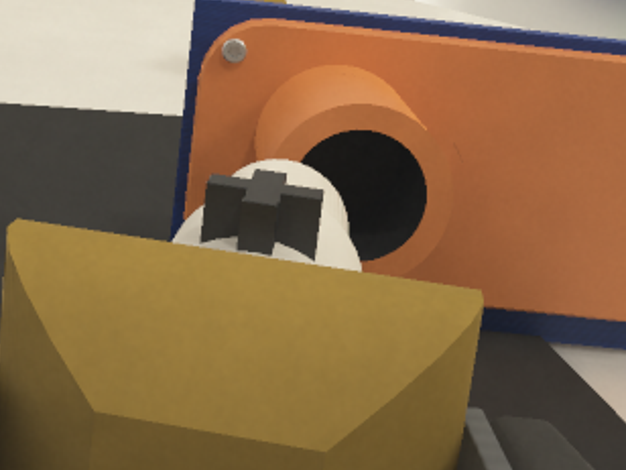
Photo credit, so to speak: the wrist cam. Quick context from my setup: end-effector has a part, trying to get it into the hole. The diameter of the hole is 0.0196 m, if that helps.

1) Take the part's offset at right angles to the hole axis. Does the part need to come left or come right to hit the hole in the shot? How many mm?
Right, 12 mm
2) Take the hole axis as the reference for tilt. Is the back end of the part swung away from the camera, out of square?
No
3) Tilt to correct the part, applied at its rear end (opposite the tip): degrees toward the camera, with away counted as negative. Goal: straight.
-4°
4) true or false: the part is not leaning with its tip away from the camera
false
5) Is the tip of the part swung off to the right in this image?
Yes.
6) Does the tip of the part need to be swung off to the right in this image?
No.
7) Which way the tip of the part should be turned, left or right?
It should be turned to the left.
